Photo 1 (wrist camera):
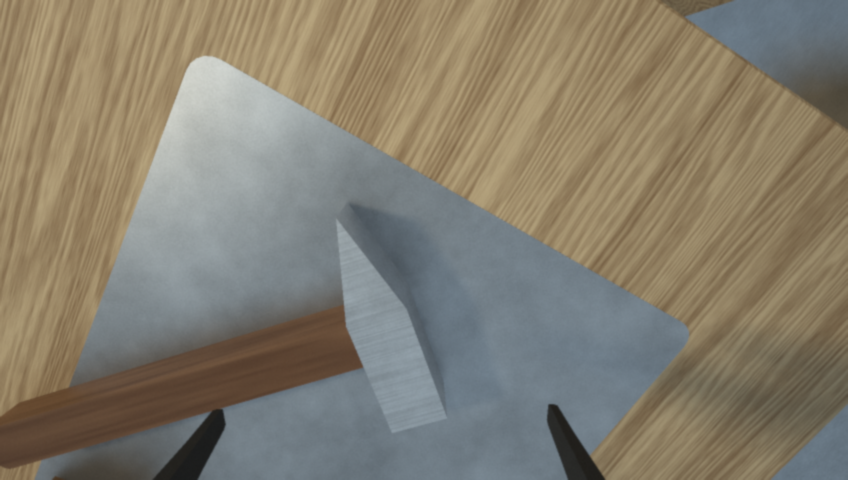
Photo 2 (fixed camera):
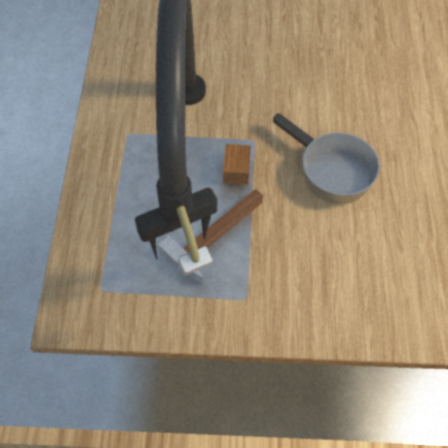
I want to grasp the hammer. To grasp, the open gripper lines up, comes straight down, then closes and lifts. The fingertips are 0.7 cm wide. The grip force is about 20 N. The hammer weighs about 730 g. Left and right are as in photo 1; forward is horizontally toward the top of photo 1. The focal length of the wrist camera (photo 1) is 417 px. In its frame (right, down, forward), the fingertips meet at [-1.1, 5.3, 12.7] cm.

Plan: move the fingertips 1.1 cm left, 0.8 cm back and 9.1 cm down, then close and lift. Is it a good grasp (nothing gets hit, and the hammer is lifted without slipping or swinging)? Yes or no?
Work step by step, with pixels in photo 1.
Open fingertips: [283, 304] and [473, 302]
Their height above the table: 1.1 cm
Way in: clear.
The fingers overlap it by 1.9 cm from their tips.
Width at the pads: 3.2 cm
Once gripped, the pads press on it about 10° from head-on.
Weight: about 730 g
Center of mass: [367, 340], 2.1 cm horizontally from the middle of where it's gripped
The pads can hold that.
Answer: Yes
